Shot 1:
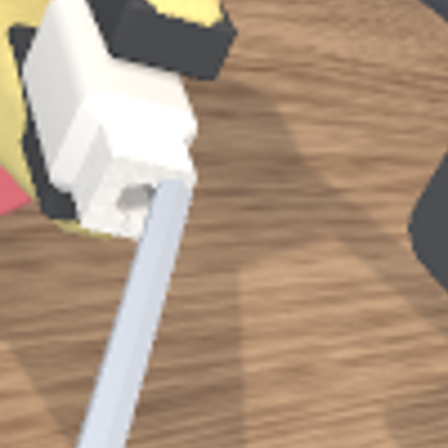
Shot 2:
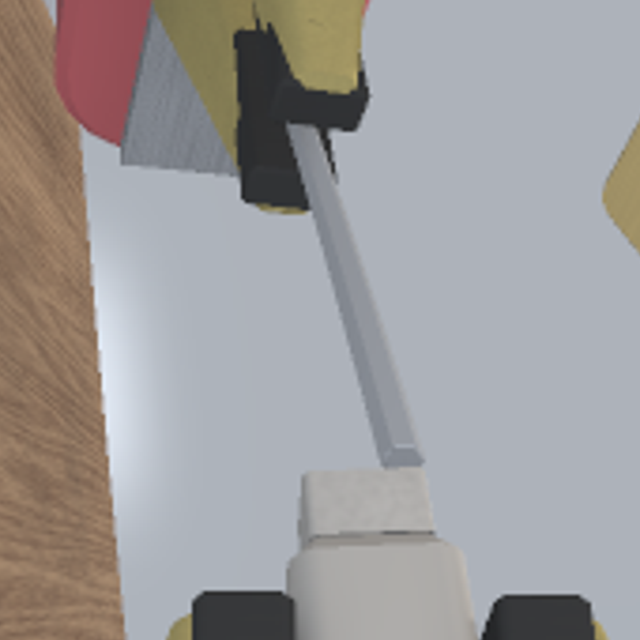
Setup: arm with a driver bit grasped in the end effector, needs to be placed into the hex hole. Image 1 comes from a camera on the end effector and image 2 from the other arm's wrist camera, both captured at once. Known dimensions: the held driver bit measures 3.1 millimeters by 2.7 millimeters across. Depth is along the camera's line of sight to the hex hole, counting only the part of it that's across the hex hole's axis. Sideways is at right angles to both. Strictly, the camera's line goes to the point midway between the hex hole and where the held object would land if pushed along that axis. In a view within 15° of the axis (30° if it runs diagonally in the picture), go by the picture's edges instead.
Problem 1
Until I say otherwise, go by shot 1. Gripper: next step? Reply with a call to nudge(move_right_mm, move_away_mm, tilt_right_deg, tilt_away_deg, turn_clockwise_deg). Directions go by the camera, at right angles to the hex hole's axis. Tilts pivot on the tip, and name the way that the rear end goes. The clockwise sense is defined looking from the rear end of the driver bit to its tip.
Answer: nudge(-2.8, 1.7, 17, 13, -1)
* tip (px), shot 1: (173, 192)
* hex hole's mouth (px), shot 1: (138, 200)
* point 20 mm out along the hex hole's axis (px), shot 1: (189, 376)
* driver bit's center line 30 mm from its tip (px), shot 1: (105, 426)
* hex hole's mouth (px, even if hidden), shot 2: (359, 500)
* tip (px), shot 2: (403, 462)
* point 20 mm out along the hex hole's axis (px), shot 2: (327, 276)
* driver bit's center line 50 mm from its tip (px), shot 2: (318, 181)
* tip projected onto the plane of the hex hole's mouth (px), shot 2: (407, 488)
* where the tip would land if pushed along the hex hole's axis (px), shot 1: (167, 176)
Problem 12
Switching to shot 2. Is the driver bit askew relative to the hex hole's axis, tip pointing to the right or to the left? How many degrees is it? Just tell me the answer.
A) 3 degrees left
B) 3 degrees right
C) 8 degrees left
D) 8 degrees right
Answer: B
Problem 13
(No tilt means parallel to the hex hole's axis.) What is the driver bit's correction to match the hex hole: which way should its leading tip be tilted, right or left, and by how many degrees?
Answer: Left, 3 degrees
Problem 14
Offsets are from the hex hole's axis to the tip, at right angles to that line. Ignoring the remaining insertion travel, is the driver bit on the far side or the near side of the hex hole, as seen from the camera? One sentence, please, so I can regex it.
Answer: It is on the near side.
